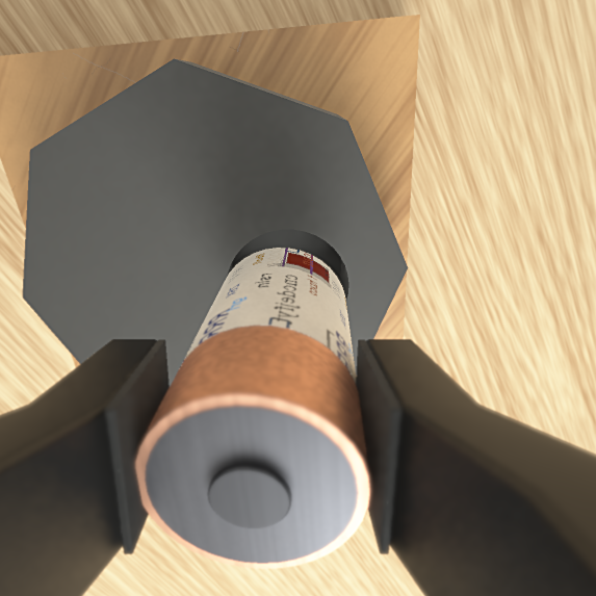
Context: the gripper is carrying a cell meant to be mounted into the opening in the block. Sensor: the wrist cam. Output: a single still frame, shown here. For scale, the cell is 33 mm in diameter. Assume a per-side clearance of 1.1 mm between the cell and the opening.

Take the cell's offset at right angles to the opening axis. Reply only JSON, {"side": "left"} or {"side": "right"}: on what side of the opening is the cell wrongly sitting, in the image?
{"side": "left"}
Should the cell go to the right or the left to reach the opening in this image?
The right
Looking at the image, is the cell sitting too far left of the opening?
Yes
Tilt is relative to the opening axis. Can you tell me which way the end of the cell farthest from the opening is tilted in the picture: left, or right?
Left
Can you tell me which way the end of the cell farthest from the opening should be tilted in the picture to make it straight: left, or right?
Right
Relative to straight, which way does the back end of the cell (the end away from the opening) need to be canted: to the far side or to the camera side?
Far side
